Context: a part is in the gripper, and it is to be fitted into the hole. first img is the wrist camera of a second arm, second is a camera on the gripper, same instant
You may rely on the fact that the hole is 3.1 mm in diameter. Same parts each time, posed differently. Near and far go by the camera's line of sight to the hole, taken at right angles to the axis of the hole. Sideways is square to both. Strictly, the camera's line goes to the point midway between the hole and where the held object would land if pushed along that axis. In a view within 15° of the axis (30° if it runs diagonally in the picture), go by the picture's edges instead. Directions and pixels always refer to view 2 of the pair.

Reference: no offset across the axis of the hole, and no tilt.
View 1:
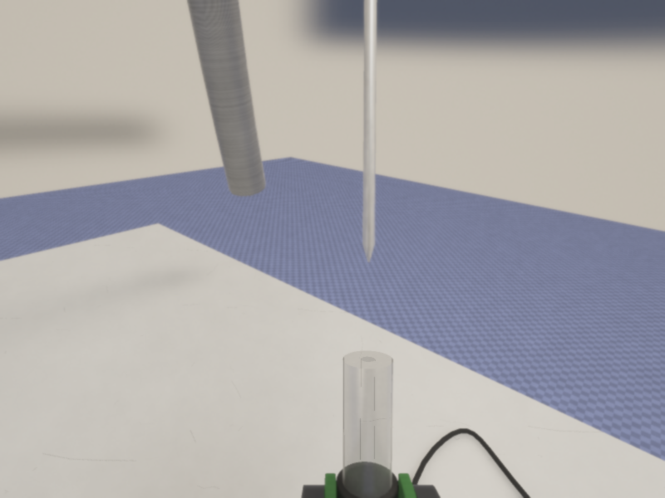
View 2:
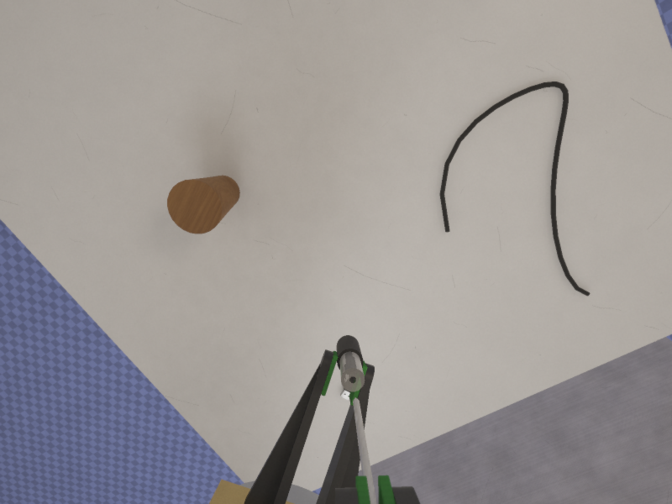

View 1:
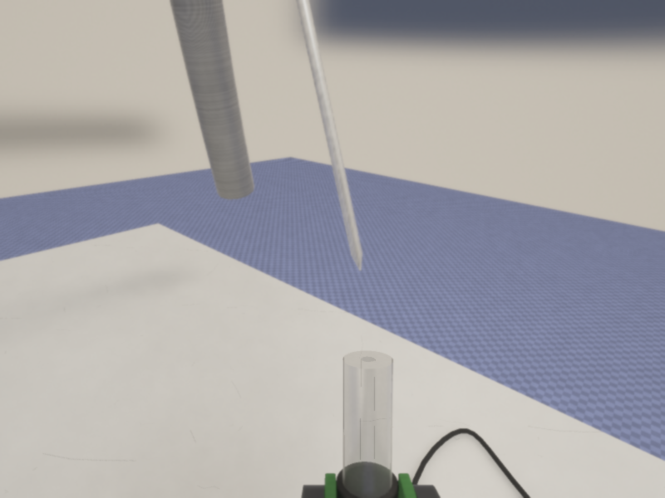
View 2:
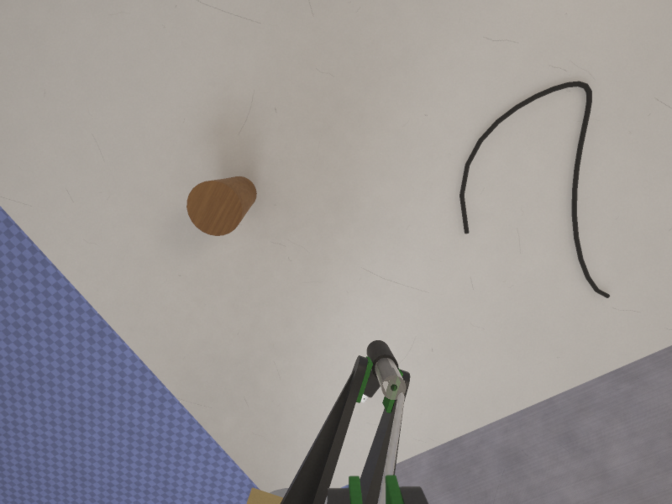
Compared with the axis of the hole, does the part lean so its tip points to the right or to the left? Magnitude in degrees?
Right, 14 deg

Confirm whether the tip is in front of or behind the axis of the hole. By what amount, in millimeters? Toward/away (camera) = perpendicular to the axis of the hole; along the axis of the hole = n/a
In front, 4.3 mm

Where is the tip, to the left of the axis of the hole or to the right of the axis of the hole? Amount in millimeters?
Right, 2.2 mm
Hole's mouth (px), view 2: (393, 387)
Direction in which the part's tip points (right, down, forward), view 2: [0.24, -0.05, 0.97]

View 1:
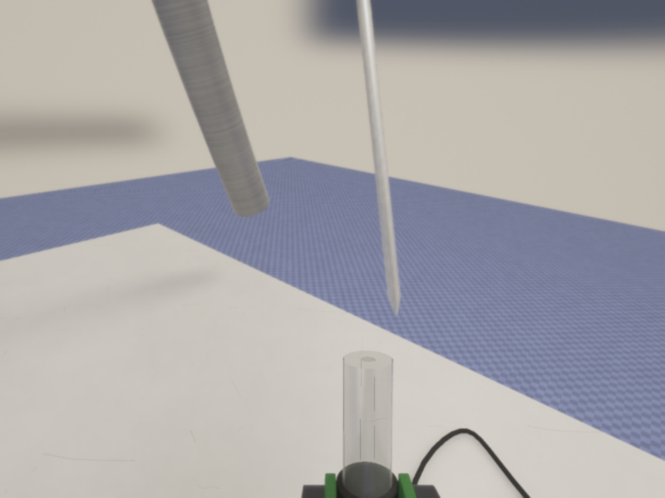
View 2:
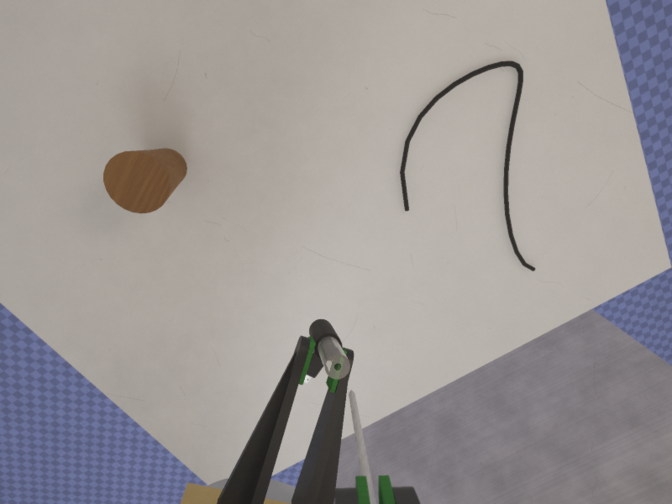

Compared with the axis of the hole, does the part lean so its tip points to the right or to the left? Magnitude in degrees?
Right, 7 deg

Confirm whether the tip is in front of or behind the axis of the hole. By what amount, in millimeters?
Behind, 6.8 mm

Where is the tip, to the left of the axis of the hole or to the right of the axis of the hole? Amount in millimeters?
Right, 0.8 mm
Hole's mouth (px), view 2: (337, 366)
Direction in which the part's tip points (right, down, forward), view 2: [-0.03, -0.05, 1.00]

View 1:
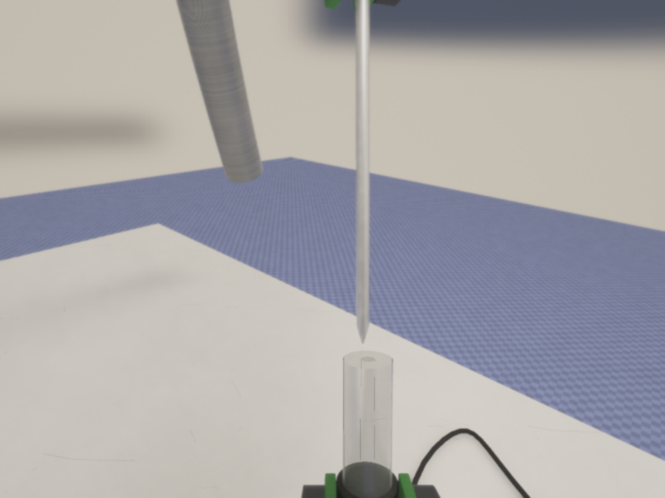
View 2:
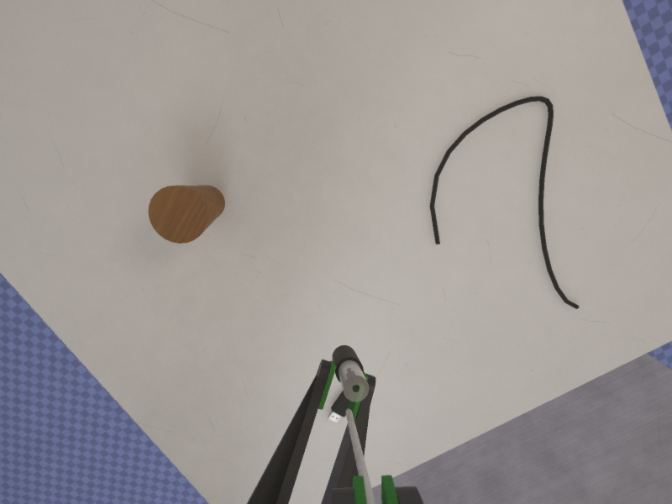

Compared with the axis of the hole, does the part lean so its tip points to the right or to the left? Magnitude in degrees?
Right, 1 deg

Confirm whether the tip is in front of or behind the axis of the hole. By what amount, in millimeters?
Behind, 4.6 mm

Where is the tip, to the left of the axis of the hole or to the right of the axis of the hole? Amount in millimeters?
Left, 5.5 mm
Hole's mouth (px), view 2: (356, 388)
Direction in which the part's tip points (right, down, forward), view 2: [-0.05, 0.06, 1.00]

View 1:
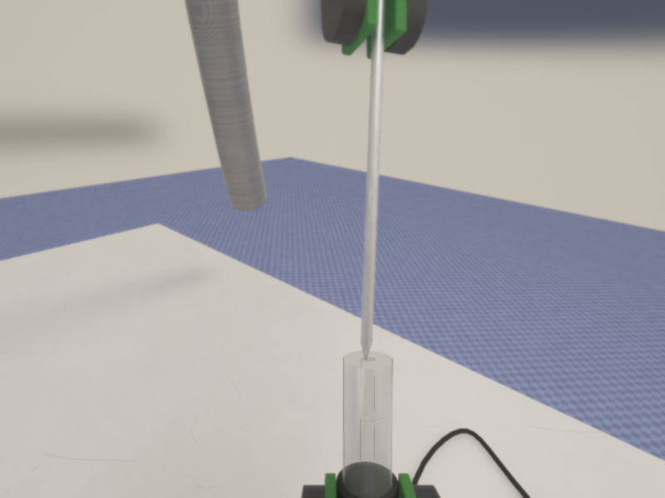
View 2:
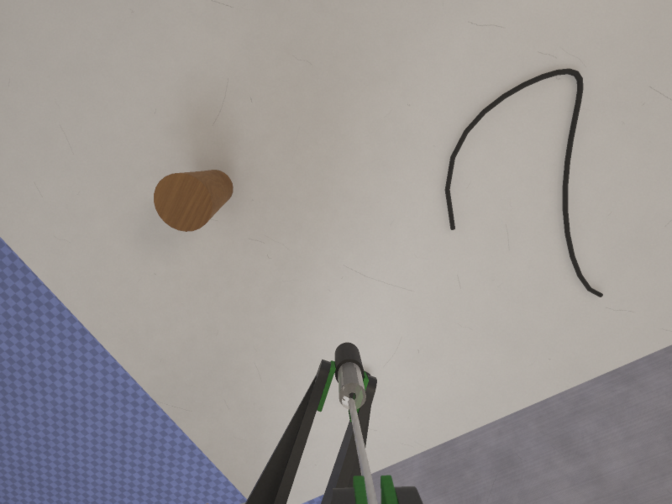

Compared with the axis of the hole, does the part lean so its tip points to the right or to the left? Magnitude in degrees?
Left, 2 deg

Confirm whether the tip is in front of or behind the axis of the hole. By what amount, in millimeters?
Behind, 0.5 mm

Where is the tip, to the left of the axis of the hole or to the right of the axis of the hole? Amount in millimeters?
Left, 0.8 mm
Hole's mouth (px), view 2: (352, 396)
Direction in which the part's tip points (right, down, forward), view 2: [-0.04, -0.01, 1.00]

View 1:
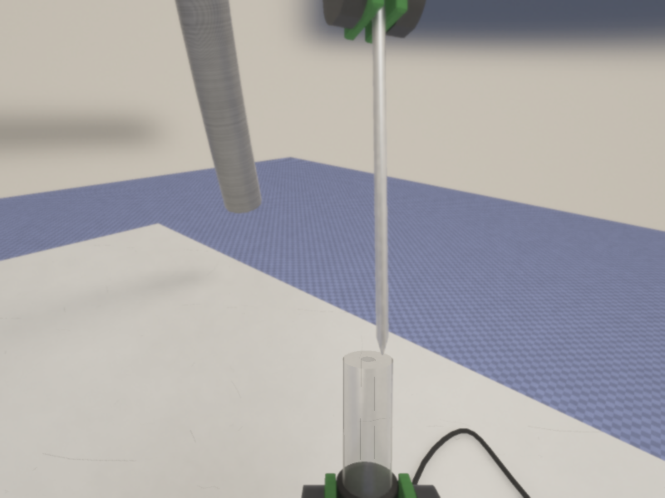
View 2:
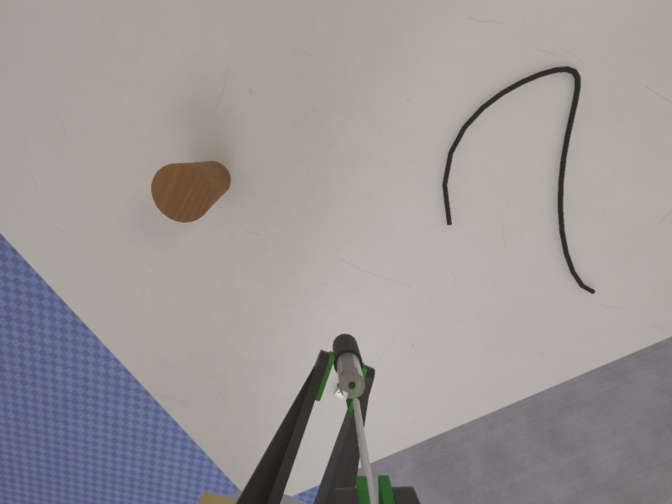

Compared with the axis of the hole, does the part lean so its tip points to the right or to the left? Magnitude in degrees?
Right, 1 deg

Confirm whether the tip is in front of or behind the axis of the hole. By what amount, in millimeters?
Behind, 4.4 mm

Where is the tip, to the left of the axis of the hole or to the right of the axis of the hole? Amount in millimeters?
Right, 0.5 mm
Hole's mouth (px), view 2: (351, 385)
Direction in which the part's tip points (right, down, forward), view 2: [-0.01, -0.01, 1.00]
